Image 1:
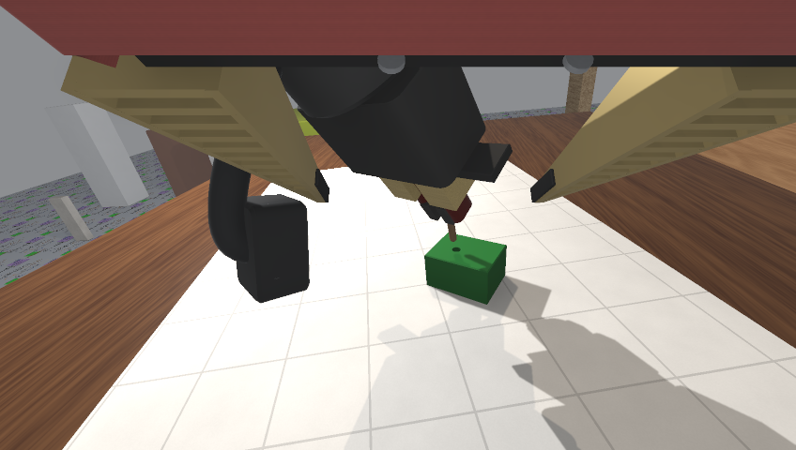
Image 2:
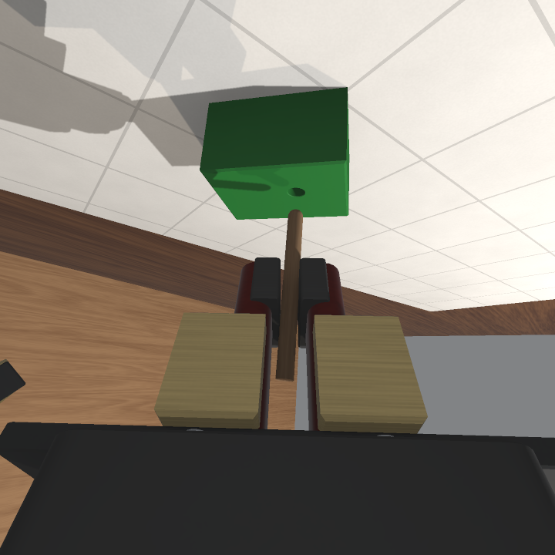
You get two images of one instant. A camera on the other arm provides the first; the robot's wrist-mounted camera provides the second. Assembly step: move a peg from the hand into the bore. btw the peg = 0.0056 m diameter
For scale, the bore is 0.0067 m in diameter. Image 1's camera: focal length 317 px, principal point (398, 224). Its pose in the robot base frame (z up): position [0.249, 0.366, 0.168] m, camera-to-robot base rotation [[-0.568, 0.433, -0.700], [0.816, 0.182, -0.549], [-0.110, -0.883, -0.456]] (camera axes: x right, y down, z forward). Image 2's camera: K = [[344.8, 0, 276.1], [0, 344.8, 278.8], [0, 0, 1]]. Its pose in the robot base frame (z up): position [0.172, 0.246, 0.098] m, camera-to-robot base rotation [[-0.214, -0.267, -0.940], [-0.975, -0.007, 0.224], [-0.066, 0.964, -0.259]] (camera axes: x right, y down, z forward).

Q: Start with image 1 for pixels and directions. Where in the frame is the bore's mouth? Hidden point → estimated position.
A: (456, 249)
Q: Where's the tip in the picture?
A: (453, 241)
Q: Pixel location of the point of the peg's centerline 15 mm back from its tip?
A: (451, 225)
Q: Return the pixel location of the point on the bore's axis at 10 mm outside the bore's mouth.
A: (456, 238)
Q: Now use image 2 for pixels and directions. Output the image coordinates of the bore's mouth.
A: (296, 192)
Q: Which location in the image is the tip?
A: (295, 210)
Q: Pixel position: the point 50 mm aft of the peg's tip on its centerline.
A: (287, 342)
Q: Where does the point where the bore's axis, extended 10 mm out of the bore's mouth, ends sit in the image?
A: (294, 216)
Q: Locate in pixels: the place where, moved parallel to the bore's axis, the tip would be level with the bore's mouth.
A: (297, 188)
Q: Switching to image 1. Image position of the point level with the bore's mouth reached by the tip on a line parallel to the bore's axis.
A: (453, 251)
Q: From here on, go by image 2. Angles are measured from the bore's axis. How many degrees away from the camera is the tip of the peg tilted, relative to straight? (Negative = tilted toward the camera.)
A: 9°
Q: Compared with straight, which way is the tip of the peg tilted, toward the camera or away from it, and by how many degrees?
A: Away from the camera, 9°
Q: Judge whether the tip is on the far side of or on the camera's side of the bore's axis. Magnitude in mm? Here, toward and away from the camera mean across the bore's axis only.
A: camera's side, 3.0 mm
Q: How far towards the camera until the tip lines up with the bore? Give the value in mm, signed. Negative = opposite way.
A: -3.0
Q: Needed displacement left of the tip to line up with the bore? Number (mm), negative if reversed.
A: +0.3
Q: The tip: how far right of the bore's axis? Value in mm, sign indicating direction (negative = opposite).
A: +0.3
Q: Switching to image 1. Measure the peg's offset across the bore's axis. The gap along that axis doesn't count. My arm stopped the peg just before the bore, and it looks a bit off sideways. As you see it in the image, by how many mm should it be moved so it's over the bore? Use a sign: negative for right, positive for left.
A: -2.1 mm
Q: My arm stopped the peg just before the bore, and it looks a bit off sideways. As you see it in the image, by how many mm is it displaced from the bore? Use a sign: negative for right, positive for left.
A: +2.1 mm
